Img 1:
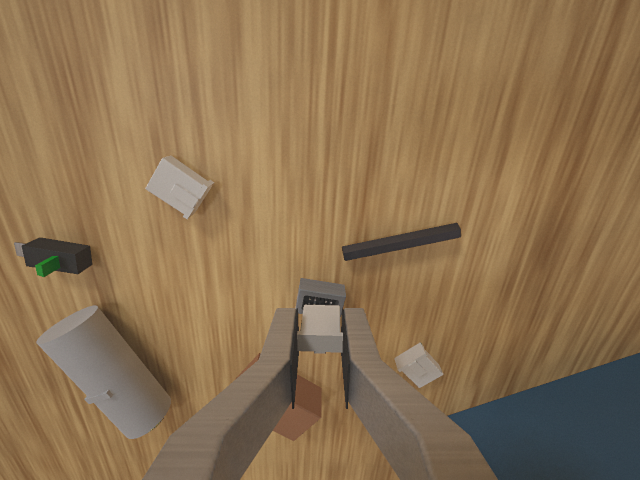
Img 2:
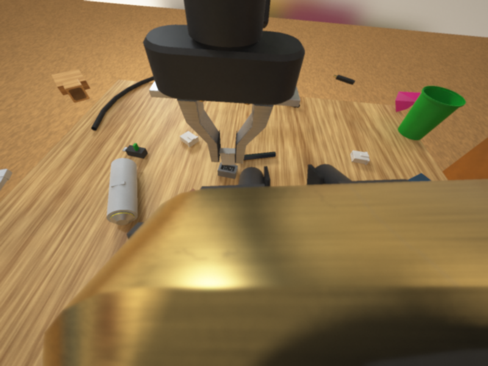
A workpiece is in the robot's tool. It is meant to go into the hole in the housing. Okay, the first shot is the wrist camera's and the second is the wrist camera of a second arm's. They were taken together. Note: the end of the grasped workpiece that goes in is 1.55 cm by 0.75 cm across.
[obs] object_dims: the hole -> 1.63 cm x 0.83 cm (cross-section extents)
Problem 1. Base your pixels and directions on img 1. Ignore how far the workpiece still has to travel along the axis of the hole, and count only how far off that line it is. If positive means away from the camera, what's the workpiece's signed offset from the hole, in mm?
-1.6 mm

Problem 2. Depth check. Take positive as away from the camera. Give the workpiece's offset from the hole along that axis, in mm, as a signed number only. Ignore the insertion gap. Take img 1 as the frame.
-1.6

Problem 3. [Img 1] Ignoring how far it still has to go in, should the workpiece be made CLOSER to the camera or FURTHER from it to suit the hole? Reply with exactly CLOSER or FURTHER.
FURTHER

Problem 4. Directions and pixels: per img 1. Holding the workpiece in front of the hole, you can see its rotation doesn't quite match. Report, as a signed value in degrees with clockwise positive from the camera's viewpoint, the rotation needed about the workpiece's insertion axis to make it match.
+10 degrees

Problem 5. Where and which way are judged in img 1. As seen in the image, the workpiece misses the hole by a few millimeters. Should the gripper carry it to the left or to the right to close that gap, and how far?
To the left, 0.8 mm

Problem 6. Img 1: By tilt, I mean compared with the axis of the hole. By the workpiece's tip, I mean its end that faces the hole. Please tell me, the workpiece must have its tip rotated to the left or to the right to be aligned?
To the left.

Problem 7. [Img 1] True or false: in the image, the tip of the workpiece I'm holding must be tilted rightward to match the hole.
False

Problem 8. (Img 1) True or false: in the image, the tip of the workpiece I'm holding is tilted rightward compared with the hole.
True
